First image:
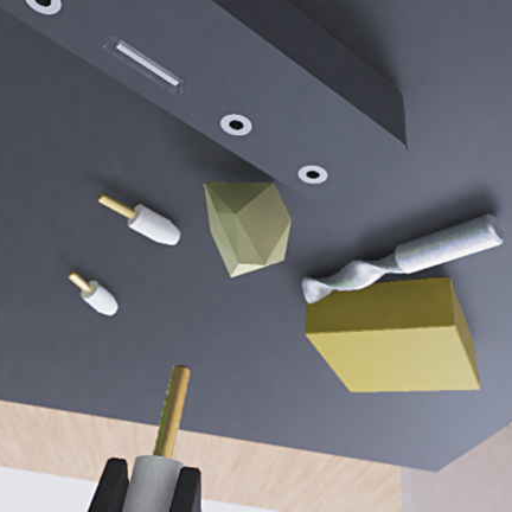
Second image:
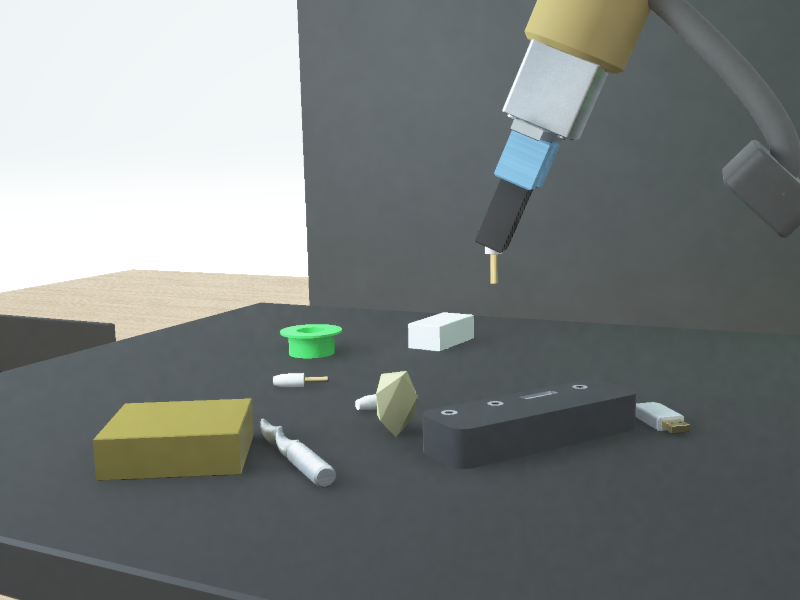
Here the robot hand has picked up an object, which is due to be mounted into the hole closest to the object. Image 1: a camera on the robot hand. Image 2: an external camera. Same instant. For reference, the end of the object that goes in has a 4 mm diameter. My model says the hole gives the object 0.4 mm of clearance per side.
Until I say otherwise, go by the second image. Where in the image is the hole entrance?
(495, 403)

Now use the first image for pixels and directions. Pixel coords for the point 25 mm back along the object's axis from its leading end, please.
(151, 505)

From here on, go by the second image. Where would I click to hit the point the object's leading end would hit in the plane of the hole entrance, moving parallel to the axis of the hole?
(495, 403)

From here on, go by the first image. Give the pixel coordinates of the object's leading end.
(181, 367)

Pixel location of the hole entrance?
(236, 124)

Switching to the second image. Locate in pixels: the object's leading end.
(494, 284)

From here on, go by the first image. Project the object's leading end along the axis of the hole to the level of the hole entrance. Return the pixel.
(234, 125)

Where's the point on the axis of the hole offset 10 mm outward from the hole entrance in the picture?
(230, 150)

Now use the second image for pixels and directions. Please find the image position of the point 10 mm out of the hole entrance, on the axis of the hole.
(495, 387)

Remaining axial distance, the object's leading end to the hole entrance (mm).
71.2 mm

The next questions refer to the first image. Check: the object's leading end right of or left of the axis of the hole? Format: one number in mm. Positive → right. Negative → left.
-0.6

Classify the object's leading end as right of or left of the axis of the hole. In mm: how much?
left, 0.6 mm

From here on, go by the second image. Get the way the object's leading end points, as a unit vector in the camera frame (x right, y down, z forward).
[0.02, 0.99, 0.16]
